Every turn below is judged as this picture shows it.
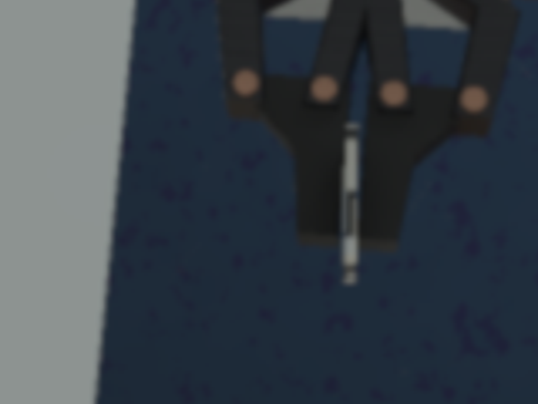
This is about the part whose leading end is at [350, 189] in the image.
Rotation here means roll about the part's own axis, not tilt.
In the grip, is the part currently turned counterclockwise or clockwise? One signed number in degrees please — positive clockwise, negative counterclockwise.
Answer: -4
